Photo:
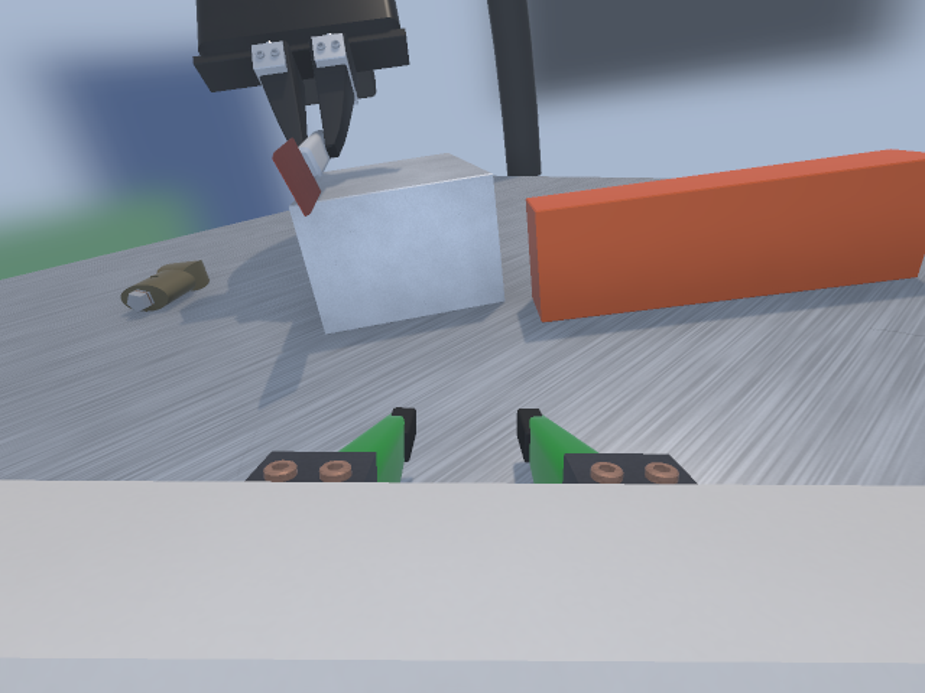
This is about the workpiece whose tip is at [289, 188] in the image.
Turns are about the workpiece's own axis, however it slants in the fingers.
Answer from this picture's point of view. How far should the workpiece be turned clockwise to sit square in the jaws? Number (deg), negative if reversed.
13.7

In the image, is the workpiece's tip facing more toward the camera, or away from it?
Toward
